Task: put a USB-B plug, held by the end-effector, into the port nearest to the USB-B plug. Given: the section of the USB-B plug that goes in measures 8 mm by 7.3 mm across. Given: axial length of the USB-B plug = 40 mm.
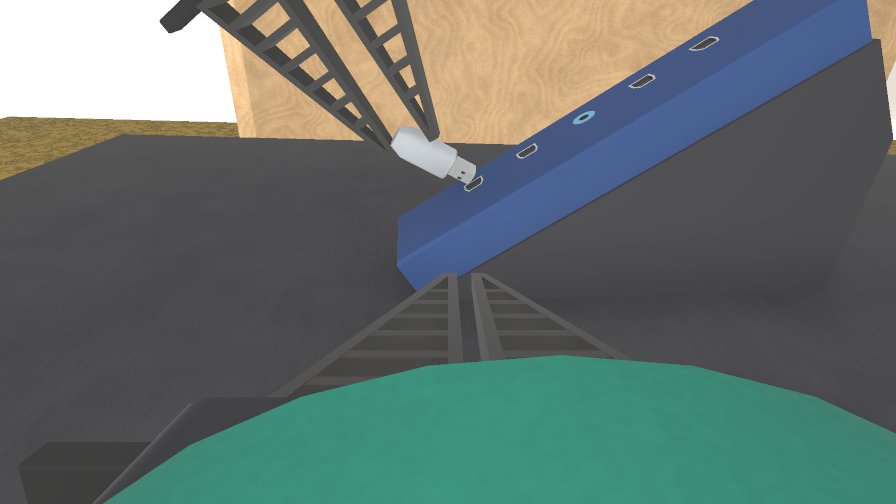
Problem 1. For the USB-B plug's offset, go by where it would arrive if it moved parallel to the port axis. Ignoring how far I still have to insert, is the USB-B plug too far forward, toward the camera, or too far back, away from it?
It's too far back.

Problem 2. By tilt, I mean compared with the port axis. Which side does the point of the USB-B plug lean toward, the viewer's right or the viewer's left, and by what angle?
The viewer's right, 29°

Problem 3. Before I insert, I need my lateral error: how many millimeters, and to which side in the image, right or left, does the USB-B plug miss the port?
1.2 mm, right

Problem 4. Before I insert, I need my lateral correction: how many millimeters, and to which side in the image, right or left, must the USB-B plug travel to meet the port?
1.2 mm, left
